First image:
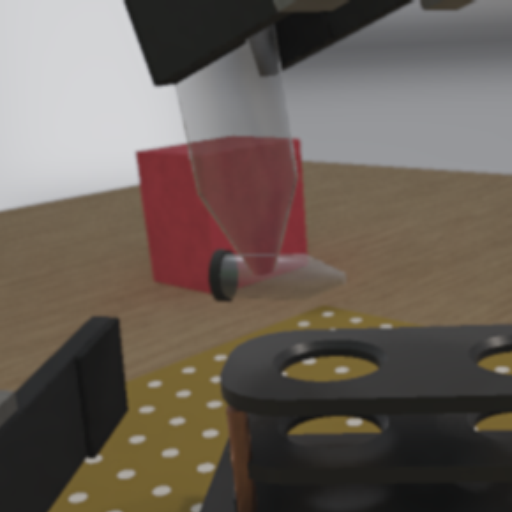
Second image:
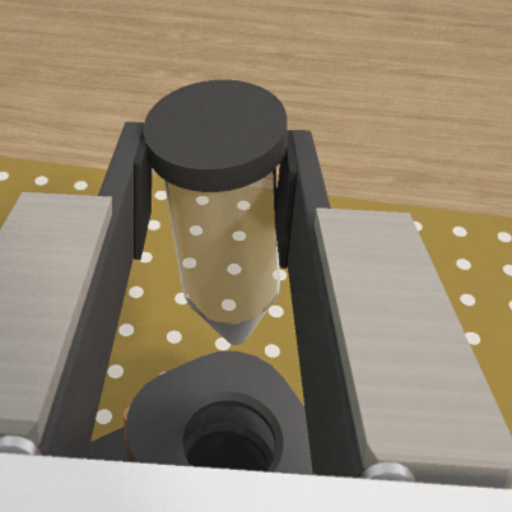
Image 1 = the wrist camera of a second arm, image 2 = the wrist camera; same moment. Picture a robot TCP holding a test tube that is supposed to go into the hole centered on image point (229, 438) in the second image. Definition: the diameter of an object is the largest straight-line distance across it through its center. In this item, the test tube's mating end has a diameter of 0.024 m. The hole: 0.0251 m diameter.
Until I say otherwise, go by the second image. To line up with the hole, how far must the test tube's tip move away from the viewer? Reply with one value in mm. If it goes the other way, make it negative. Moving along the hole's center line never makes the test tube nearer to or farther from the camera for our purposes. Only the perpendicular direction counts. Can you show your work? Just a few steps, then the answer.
The second image: leading end at [236, 335], hole at [229, 438]
The first image: leading end at [263, 271], hole at [329, 358]
Let g be the gap along the axis, d the offset away from the second image's camera, and s the offset to the right in the second image
s ≈ -1.2 mm
In the second image it looks 26.3 mm out along the axis: 0.47 g + 0.88 d + 0.01 s = 26.3
In the first image it looks 22.9 mm out along the axis: 0.94 g + 0.23 d + 0.27 s = 22.9
Solving: g = 20.0 mm, d = 19.2 mm
Final answer: -19.2
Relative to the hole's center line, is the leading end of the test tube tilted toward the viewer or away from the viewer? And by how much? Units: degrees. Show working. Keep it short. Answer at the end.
Leading end at [236, 335]
50 mm back along its center line: [222, 200]
If it were straight, that would be at [249, 203]
The difference has a component of 1.1 px away from the viewer
At about 3.23 px/mm, that's 1.1 / 3.23 = 0.3 mm
Its back end leans asin(0.3 / 50) = 0° that way
Final answer: 0 degrees
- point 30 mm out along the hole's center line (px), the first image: [323, 238]
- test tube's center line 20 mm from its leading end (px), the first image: [249, 191]
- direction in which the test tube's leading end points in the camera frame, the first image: [0.13, 0.85, 0.50]
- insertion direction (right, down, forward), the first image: [0.05, 0.90, 0.43]
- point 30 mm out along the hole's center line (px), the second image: [236, 378]
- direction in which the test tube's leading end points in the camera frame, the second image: [0.12, 0.71, 0.70]
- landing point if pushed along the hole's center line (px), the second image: [231, 376]
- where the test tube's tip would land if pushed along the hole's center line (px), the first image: [270, 346]
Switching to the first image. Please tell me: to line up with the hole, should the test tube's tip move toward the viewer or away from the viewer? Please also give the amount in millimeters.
12.1 mm toward
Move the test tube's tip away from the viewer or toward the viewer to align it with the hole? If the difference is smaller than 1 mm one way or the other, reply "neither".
toward
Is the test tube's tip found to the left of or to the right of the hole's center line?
left
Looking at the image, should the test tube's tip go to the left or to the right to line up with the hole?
right
